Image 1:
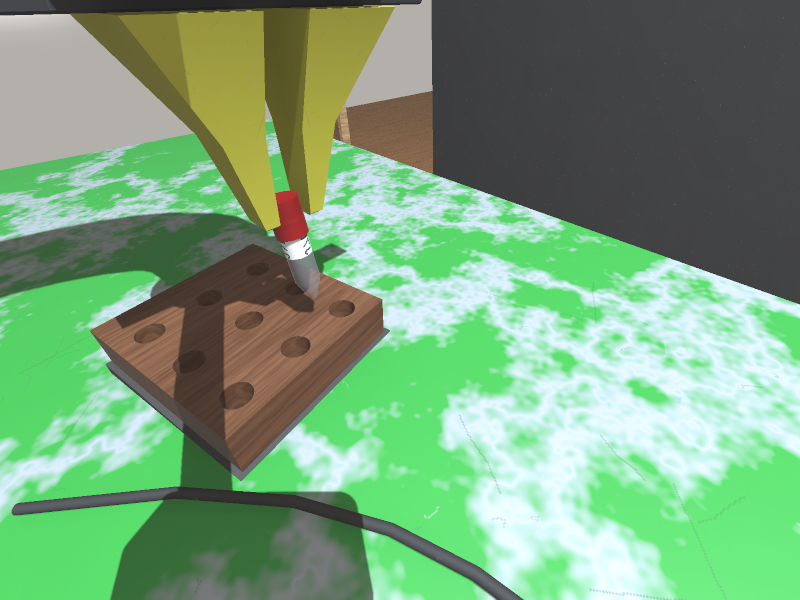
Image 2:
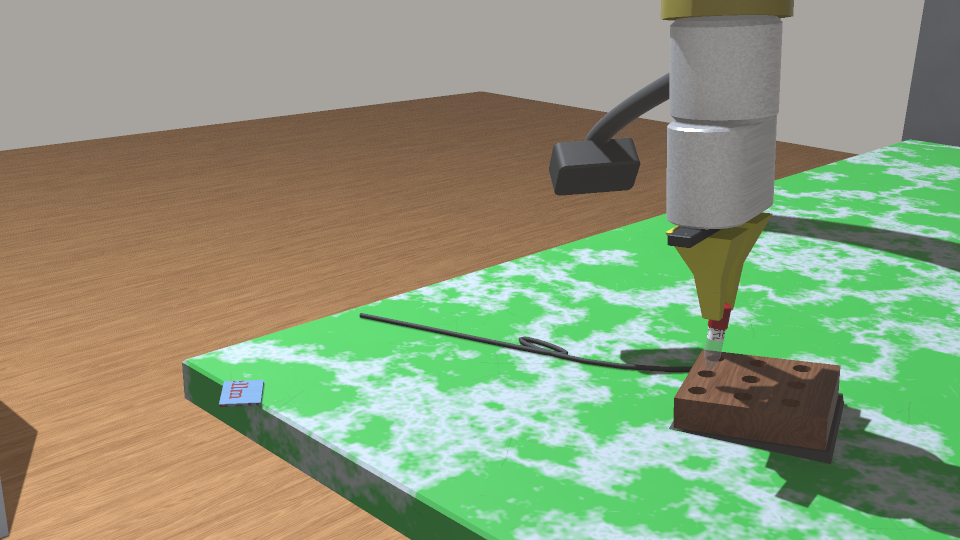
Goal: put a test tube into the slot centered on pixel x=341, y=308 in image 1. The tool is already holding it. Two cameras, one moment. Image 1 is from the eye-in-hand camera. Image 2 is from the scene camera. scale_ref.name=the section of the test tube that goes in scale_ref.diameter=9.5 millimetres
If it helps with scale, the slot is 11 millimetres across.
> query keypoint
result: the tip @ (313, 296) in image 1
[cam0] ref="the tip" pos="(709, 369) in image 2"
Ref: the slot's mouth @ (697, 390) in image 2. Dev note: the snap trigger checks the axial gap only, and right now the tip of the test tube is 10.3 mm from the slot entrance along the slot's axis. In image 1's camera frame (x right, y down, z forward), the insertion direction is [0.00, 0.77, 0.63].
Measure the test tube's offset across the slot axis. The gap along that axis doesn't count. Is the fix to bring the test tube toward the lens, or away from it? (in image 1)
Away from the lens, 2.8 mm.
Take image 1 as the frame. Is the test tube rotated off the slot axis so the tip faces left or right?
Right
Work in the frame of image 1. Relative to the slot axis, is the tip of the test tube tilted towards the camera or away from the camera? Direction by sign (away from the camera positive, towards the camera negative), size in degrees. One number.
-5
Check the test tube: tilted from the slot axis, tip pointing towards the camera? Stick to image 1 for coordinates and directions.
Yes
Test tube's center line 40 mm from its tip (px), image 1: (280, 197)
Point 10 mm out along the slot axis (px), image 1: (339, 289)
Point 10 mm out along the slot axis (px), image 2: (698, 374)
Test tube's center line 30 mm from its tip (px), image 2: (718, 321)
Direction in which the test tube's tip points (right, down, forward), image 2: [-0.10, 0.94, 0.31]
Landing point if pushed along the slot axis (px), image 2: (708, 385)
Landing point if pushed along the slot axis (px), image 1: (317, 316)
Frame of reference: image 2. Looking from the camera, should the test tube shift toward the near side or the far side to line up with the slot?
Near side
